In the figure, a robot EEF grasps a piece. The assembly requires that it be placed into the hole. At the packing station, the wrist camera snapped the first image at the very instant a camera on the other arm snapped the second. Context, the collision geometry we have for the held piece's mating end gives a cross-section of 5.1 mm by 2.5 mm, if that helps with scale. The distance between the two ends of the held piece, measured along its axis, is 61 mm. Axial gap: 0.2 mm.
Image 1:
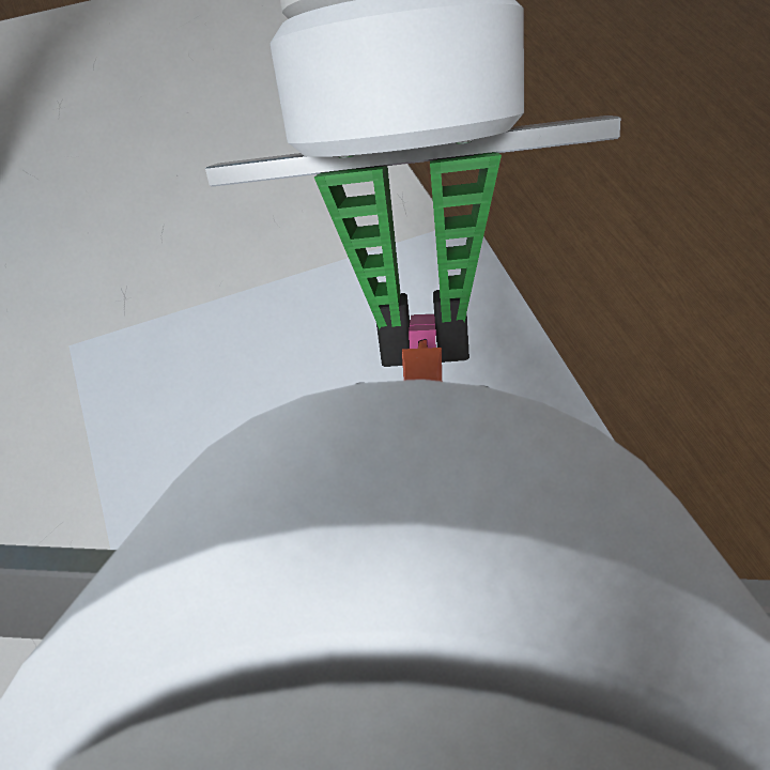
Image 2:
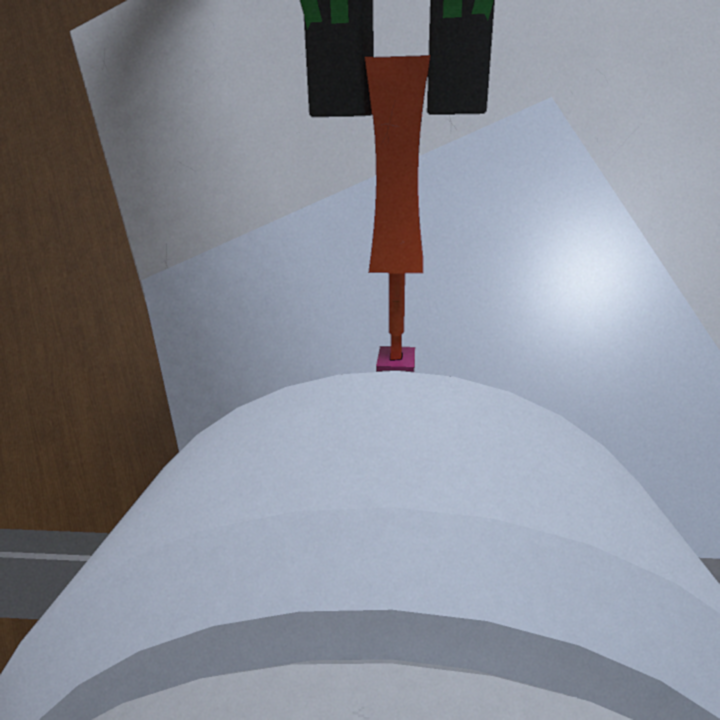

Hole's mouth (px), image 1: (422, 347)
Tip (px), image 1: (423, 347)
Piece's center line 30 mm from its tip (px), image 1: (422, 377)
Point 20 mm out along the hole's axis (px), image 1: (422, 366)
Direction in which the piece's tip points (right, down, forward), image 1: [0.07, -0.35, 0.94]
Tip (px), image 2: (396, 355)
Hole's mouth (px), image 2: (396, 355)
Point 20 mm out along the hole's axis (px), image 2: (397, 273)
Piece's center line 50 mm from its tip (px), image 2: (398, 124)
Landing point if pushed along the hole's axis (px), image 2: (396, 356)
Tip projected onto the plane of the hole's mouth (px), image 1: (423, 347)
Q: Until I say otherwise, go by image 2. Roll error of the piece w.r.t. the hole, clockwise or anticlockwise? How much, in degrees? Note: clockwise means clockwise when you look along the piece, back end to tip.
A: 0 deg
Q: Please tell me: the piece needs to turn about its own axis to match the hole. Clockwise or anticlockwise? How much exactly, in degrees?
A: 0 deg
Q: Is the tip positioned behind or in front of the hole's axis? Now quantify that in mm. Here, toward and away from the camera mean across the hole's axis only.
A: 0.0 mm
